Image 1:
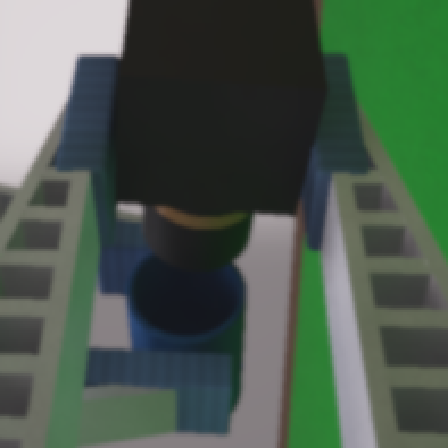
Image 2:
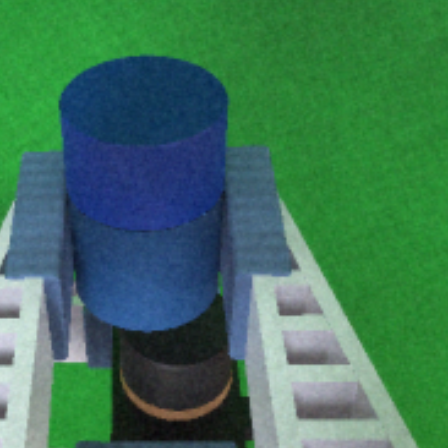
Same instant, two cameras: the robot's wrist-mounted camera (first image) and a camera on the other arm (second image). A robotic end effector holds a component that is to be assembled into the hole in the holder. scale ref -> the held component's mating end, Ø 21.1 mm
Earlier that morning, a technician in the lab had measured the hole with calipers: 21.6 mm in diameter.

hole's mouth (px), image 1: (185, 289)
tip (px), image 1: (195, 230)
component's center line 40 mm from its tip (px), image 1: (216, 72)
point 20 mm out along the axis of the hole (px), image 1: (184, 224)
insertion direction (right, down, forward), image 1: [0.06, 0.74, 0.67]
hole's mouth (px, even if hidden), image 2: (146, 279)
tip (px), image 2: (176, 319)
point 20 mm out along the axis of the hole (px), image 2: (148, 356)
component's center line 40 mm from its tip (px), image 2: (173, 436)
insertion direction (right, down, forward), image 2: [-0.07, -0.77, -0.63]
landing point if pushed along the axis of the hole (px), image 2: (177, 270)
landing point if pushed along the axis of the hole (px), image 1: (196, 268)
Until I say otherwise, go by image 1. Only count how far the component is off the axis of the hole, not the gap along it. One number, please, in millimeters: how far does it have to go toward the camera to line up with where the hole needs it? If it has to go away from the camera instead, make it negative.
+5 mm
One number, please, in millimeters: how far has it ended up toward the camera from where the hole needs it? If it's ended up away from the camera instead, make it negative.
-5 mm
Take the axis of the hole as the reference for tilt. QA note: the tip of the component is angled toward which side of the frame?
Left
